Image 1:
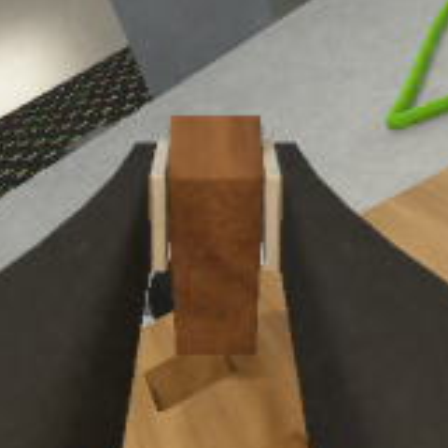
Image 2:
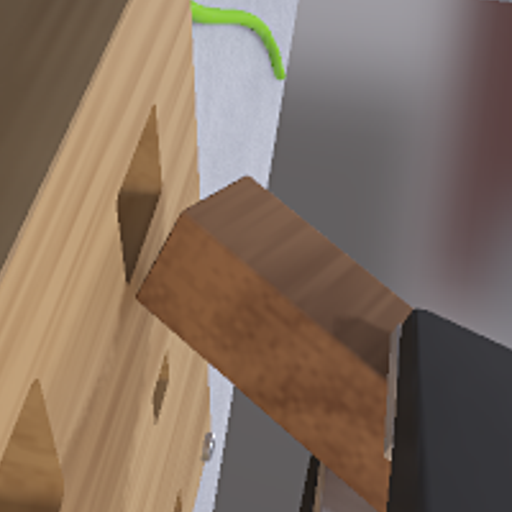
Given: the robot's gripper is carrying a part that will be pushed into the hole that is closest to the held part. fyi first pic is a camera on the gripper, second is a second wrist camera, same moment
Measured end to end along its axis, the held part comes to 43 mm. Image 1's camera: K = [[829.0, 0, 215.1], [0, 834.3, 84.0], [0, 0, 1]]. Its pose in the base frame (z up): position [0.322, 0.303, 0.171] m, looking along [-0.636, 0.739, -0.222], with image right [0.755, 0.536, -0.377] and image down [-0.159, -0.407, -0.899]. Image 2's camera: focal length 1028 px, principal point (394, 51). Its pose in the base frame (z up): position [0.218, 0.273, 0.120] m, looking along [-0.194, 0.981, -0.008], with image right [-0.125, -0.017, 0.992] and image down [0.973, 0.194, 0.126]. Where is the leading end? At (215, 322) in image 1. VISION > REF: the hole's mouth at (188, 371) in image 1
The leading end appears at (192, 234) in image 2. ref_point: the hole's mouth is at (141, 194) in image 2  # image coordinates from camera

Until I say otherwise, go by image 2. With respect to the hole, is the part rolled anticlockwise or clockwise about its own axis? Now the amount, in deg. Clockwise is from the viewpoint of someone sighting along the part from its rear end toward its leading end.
Clockwise, 21°

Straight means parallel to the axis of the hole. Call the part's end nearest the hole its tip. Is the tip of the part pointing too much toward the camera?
No

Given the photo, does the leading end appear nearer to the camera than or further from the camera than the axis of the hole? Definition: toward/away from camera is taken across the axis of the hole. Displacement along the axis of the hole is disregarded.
Further

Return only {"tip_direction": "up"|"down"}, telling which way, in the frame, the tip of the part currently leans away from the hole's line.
{"tip_direction": "up"}

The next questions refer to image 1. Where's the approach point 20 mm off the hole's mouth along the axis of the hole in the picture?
(145, 277)

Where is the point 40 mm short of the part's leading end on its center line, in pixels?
(215, 160)

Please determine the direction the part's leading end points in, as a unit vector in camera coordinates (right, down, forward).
[0.00, 0.80, 0.61]

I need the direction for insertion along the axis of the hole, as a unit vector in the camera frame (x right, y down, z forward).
[0.38, 0.90, 0.22]

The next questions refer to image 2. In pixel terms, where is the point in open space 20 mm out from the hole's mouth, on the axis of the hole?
(316, 216)

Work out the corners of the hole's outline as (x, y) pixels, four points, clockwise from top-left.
(155, 99), (162, 189), (127, 290), (115, 200)

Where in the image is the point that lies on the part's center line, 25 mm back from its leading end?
(354, 370)

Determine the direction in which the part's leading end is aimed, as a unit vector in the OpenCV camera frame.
[-0.78, -0.58, 0.23]

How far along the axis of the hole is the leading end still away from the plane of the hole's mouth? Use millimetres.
5 mm

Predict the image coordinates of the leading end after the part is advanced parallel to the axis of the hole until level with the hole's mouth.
(150, 228)

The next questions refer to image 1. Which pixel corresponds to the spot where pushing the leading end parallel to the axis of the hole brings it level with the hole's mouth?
(226, 346)

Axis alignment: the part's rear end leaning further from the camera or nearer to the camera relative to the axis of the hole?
Nearer

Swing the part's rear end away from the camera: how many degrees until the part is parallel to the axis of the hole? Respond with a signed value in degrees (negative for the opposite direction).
29
